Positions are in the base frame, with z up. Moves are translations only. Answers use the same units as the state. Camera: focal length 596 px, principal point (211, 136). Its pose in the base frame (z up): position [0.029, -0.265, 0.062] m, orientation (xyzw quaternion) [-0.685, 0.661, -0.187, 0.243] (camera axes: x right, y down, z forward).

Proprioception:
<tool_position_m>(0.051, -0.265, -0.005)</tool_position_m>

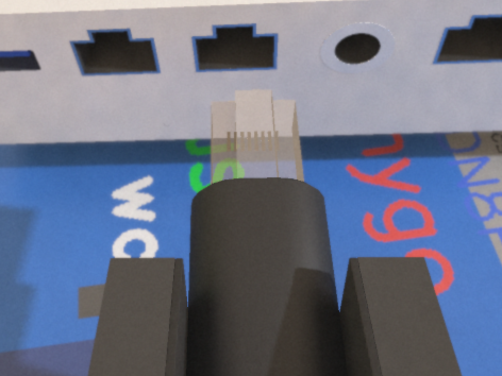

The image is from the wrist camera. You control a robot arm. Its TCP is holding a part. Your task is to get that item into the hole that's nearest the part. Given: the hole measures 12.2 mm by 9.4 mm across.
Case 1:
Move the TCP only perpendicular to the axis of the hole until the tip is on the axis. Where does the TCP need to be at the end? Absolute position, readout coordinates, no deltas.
(0.051, -0.263, -0.007)
